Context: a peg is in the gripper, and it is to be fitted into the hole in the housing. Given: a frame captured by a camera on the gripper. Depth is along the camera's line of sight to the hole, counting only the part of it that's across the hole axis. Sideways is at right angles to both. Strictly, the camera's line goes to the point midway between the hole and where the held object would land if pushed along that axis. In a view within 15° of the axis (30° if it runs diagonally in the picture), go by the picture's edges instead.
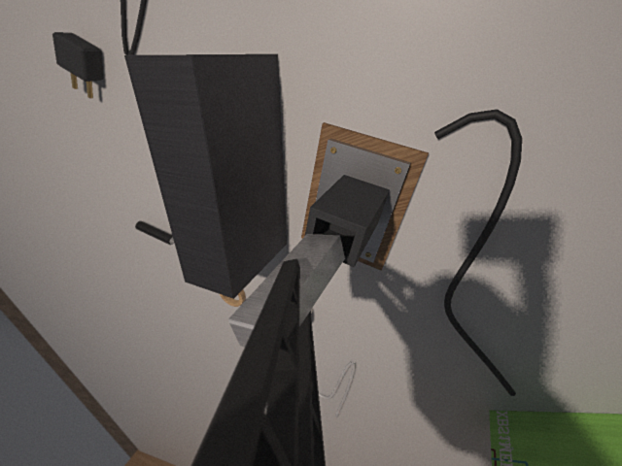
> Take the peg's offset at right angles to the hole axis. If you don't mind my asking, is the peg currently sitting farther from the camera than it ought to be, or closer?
farther

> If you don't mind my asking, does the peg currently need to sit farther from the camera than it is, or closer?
closer

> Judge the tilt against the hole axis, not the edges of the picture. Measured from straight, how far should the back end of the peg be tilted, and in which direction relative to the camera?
4.7°, toward the camera

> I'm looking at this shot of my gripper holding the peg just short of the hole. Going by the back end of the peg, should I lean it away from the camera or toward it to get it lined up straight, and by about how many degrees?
Toward the camera, 4.7°

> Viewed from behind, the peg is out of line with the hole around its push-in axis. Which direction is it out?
Counterclockwise
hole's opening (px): [332, 238]
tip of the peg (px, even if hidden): [326, 245]
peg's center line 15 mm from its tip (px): [314, 260]
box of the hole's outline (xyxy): [310, 217, 355, 258]
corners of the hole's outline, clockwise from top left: [316, 217], [355, 232], [348, 258], [310, 243]
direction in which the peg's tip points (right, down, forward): [0.47, -0.51, 0.73]
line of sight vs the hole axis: 36.2°
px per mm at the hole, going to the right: 1.8
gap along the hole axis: 2.0 mm
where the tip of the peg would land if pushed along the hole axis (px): [327, 243]
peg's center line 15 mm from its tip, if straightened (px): [315, 259]
